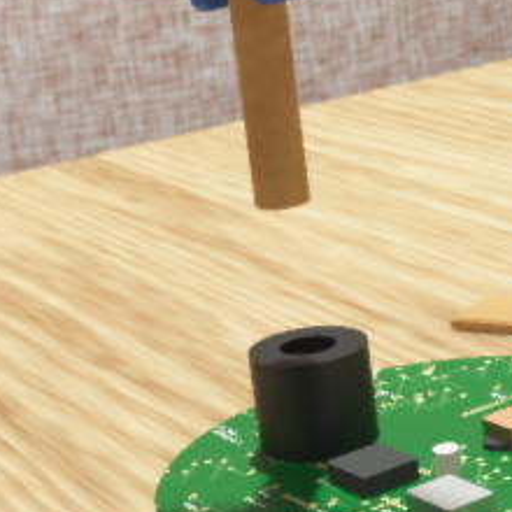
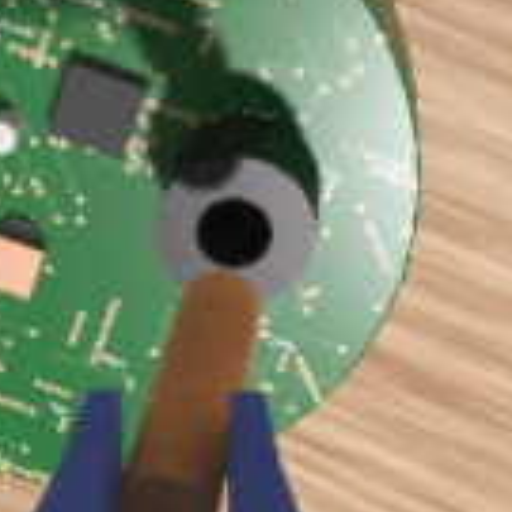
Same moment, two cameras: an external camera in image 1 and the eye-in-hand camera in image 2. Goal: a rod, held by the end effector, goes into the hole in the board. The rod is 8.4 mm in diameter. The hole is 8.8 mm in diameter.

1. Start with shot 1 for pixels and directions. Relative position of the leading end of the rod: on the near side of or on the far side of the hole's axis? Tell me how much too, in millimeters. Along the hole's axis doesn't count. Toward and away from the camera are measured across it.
0.5 mm to the near side

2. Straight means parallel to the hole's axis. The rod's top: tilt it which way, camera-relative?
Away from the camera.

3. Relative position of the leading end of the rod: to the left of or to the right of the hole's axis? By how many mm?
1.0 mm left

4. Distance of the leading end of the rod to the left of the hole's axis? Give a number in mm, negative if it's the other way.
1.0

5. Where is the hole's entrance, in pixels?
(307, 345)

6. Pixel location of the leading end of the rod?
(282, 202)

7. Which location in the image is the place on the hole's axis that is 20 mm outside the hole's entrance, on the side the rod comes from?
(291, 218)

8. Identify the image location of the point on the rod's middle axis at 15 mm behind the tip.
(270, 104)

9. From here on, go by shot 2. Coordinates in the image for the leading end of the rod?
(220, 309)

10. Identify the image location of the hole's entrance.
(233, 233)

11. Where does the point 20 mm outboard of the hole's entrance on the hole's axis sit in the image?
(217, 307)

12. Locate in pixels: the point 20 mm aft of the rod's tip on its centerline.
(196, 397)

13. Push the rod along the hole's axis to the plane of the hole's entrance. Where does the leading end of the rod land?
(237, 224)

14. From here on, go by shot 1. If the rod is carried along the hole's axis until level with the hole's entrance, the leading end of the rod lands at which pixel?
(301, 347)

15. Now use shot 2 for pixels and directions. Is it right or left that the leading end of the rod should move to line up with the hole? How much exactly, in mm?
0.3 mm left

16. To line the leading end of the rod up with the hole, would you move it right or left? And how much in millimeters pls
0.3 mm left
